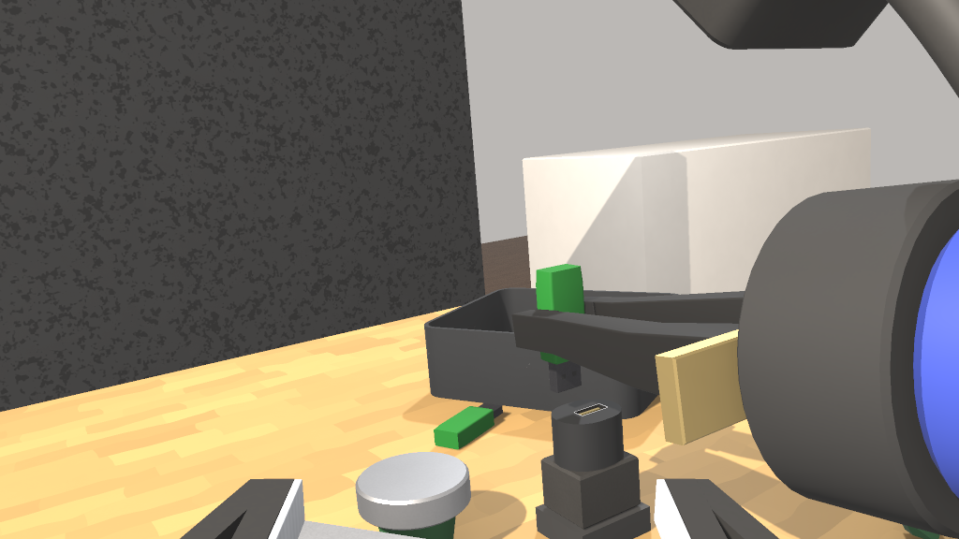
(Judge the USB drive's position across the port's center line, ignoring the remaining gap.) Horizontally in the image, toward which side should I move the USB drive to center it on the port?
The right.
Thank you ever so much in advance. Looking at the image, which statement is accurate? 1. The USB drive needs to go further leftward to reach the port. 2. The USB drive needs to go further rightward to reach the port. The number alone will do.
2
